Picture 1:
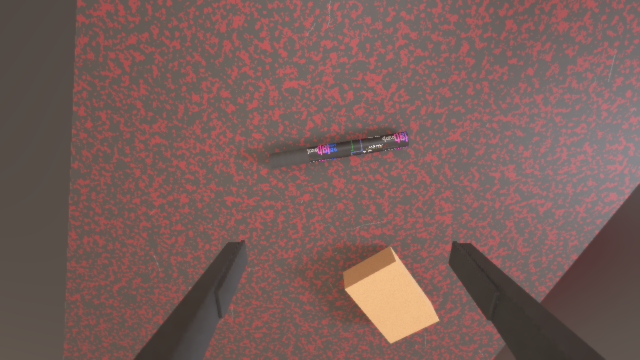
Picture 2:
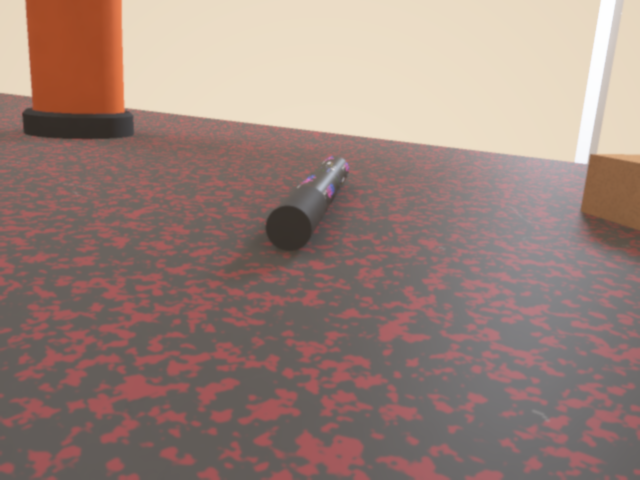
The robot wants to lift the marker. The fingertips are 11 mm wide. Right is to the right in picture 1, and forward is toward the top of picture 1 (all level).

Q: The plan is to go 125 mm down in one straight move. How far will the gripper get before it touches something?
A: All the way
